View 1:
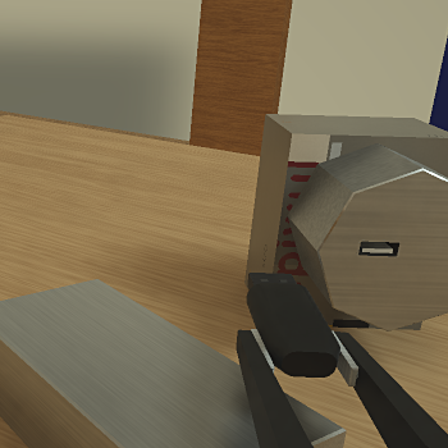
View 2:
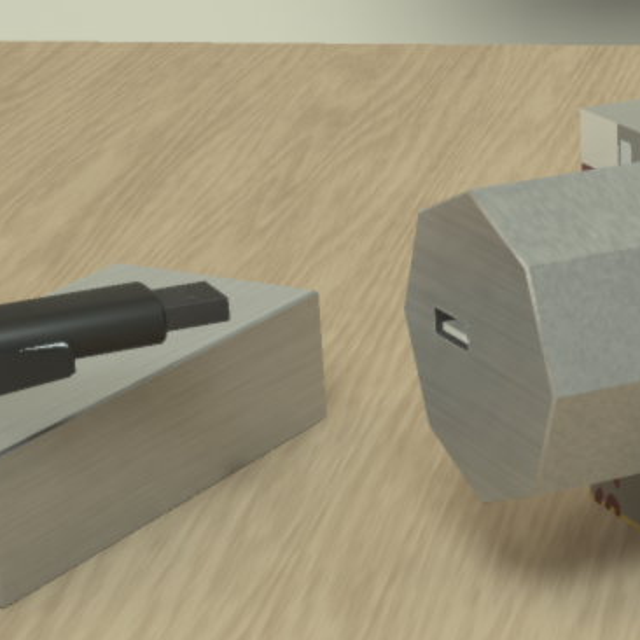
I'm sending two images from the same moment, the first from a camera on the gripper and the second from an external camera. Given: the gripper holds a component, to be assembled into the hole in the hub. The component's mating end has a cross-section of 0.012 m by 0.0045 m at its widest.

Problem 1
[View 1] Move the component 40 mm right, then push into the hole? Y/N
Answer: No. Tilt the component's rear end 2° right, pivoting on its tip. Then make that move, and push it straight in.
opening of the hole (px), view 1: [378, 248]
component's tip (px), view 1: [269, 280]
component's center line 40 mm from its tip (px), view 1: [301, 348]
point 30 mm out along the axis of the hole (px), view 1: [419, 286]
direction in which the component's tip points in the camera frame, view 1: [0.07, -0.38, 0.92]
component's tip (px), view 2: [218, 300]
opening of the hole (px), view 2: [451, 328]
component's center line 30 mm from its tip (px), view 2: [51, 329]
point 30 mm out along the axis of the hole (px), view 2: [286, 360]
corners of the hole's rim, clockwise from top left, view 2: [434, 306], [466, 325], [468, 352], [435, 332]
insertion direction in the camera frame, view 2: [0.85, -0.20, 0.49]
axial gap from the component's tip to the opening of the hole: 26 mm
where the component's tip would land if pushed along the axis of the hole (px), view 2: [351, 276]
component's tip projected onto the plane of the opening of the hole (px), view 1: [250, 248]
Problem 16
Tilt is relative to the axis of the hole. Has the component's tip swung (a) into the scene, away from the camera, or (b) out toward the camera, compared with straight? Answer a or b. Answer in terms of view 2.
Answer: b
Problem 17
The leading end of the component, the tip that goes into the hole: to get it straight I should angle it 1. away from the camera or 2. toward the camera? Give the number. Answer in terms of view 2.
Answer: 1
